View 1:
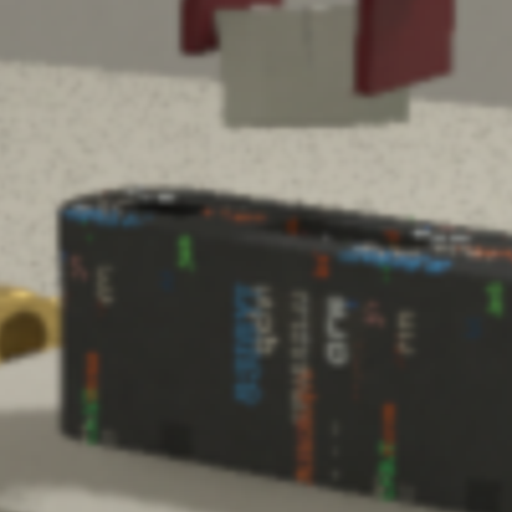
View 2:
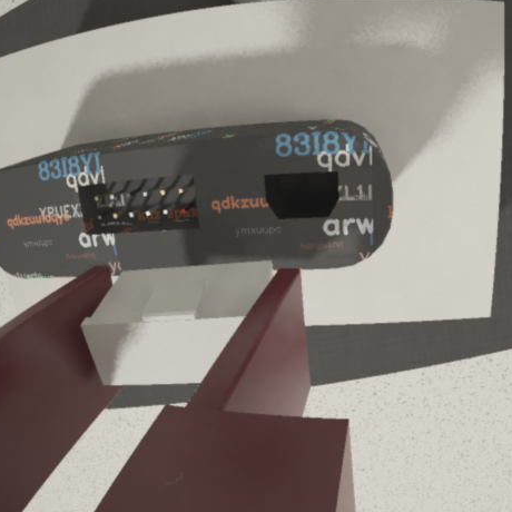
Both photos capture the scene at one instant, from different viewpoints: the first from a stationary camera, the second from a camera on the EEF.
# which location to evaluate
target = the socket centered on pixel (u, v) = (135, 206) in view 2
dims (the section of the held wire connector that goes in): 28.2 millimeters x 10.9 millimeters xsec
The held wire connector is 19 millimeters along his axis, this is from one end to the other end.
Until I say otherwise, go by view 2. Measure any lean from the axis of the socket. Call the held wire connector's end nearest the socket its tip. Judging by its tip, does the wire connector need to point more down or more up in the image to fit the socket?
down
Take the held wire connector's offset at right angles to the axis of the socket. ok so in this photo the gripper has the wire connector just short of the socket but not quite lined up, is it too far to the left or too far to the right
too far to the right
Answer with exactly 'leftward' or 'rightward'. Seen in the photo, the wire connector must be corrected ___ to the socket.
leftward
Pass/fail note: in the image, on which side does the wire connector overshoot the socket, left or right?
Right
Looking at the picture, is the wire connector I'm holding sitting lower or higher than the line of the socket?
lower
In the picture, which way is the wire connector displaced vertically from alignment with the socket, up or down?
Down
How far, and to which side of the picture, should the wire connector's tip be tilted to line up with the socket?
7° to the right
